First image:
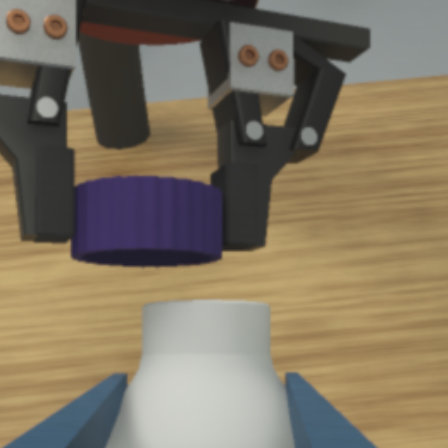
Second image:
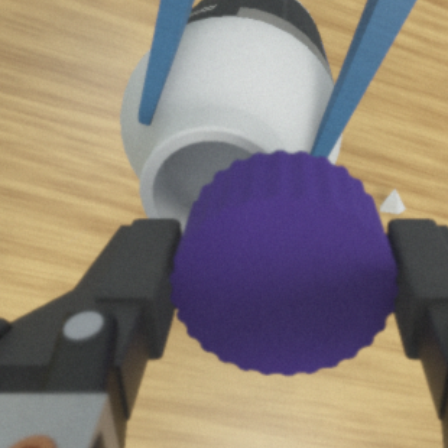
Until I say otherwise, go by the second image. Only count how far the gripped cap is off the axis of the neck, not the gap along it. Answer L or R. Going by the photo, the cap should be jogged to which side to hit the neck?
L
